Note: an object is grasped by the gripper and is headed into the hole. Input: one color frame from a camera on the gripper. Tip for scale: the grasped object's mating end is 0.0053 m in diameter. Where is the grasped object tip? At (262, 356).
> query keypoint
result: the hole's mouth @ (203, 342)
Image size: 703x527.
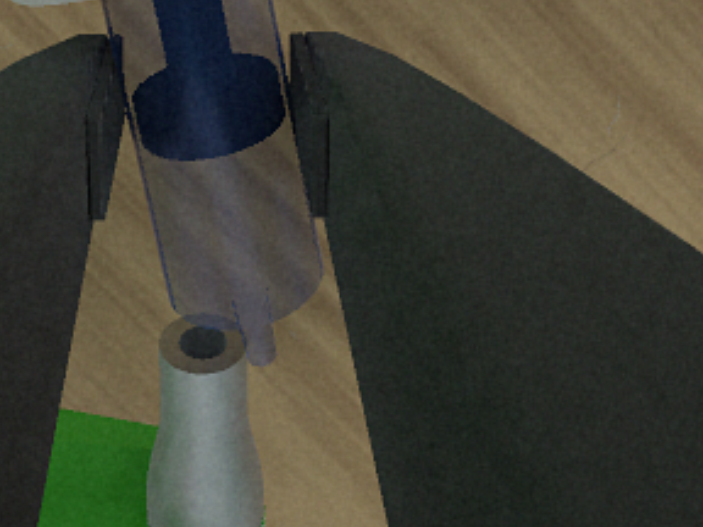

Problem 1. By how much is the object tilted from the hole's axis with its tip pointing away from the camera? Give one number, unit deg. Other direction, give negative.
0

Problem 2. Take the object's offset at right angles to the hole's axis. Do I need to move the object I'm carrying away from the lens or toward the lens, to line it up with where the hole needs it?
I need to move it away from the lens.

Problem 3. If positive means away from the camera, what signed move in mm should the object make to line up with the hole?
+4 mm
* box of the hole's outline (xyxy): [178, 325, 227, 359]
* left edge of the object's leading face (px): (248, 358)
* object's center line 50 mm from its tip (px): (195, 37)
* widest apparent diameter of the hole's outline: 49 px
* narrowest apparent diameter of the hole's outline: 33 px
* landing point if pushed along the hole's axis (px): (262, 359)
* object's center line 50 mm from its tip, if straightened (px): (262, 32)
